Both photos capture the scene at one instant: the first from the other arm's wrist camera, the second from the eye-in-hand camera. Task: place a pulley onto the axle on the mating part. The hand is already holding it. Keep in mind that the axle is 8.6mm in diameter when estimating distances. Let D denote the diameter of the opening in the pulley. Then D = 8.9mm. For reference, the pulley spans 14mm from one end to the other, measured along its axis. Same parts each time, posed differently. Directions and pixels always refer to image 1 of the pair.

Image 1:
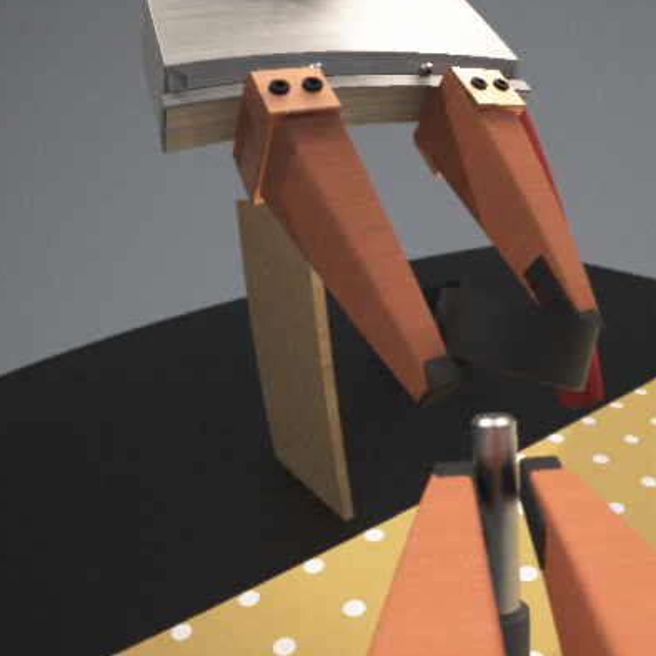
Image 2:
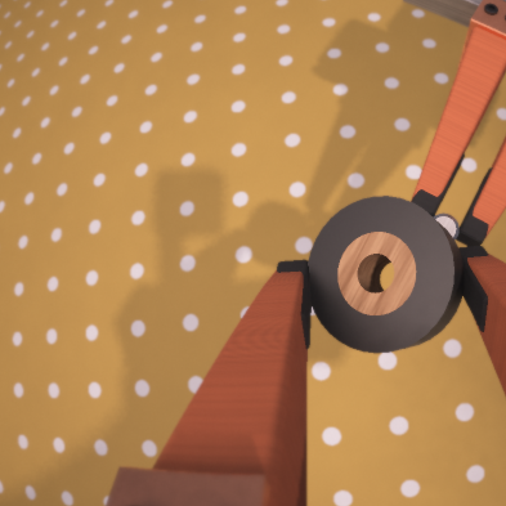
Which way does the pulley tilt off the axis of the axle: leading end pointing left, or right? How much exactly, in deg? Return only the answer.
16° left
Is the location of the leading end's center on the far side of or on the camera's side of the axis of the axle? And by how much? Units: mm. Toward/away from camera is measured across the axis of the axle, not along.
17.8 mm to the far side
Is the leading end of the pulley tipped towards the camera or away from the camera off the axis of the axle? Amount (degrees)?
4° towards
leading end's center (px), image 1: (505, 371)

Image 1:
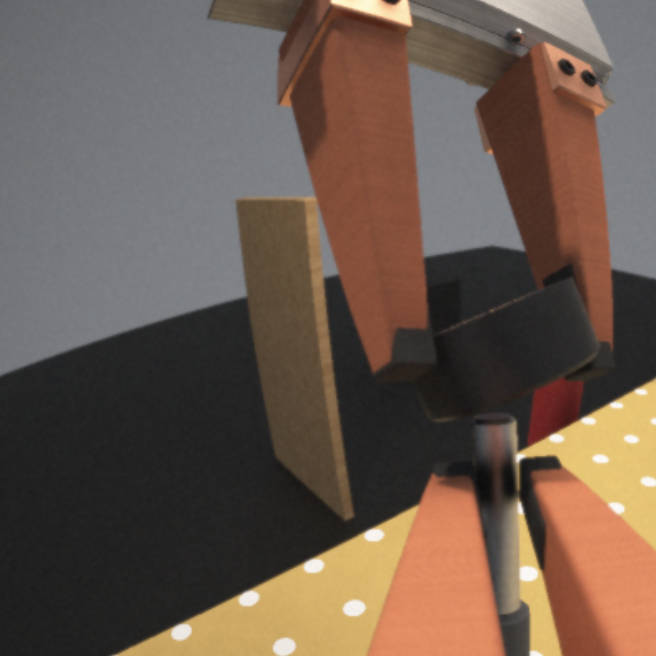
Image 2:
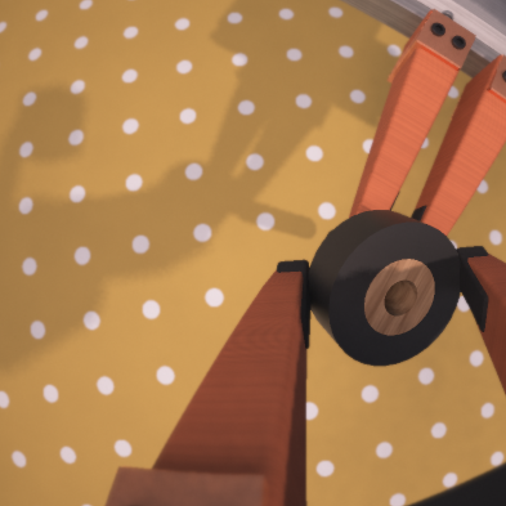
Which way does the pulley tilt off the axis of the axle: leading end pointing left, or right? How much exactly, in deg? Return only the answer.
21° right
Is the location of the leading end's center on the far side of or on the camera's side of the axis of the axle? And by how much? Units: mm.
1.0 mm to the far side
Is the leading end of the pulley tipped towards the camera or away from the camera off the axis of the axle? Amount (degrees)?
1° away
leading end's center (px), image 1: (514, 382)
